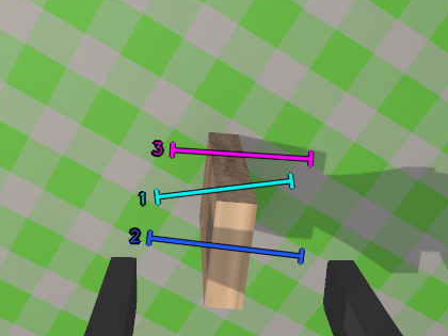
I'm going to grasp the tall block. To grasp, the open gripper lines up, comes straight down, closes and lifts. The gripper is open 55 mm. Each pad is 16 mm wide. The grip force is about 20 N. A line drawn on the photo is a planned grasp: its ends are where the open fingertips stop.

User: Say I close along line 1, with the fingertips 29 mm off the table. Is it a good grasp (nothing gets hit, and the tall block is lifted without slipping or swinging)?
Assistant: Yes
